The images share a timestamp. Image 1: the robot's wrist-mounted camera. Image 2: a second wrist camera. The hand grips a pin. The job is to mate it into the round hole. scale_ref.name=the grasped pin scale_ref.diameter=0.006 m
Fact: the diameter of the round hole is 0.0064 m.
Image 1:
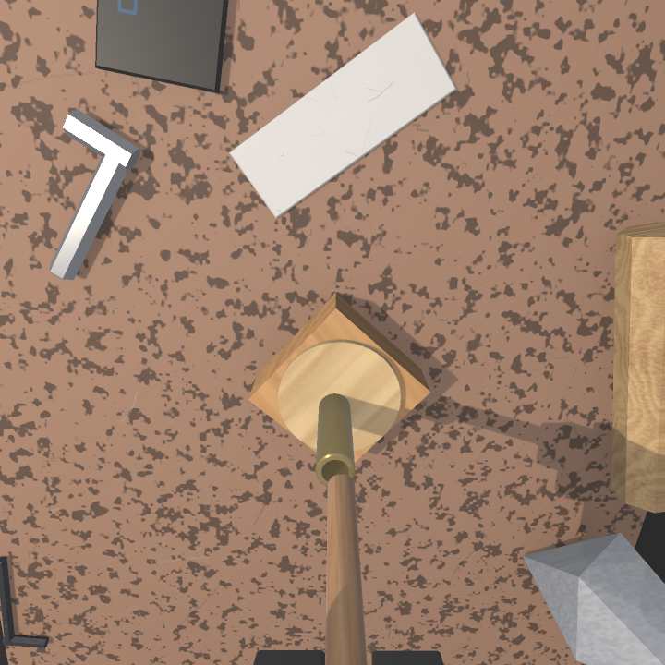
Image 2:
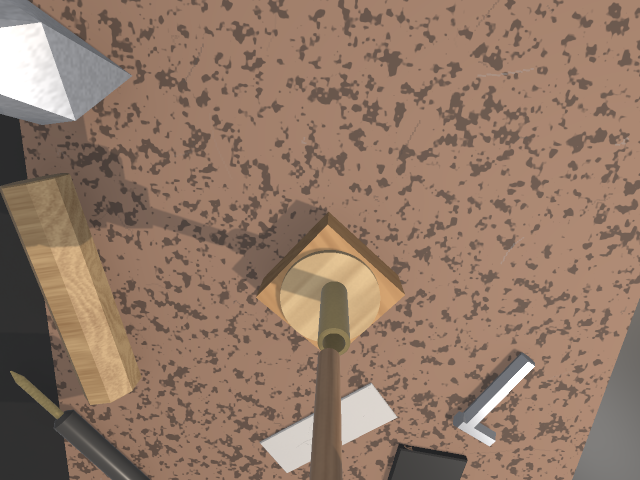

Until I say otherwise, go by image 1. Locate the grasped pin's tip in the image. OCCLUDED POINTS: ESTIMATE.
[341, 485]

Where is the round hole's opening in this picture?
[335, 471]

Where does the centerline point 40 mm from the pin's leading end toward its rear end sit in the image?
[345, 653]

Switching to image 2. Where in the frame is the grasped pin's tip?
[328, 357]

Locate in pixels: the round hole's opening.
[333, 343]

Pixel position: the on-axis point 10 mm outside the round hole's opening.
[333, 364]

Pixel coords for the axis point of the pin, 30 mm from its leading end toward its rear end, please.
[326, 446]

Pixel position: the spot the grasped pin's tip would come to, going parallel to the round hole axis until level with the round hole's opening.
[329, 345]

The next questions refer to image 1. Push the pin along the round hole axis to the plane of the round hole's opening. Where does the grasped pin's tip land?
[340, 469]

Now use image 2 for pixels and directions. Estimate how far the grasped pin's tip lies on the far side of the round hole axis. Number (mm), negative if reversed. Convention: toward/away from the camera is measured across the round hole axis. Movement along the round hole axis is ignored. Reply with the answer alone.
0.6

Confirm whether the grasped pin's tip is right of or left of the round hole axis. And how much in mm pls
left, 1.3 mm

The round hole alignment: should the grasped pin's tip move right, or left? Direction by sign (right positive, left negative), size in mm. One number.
1.3
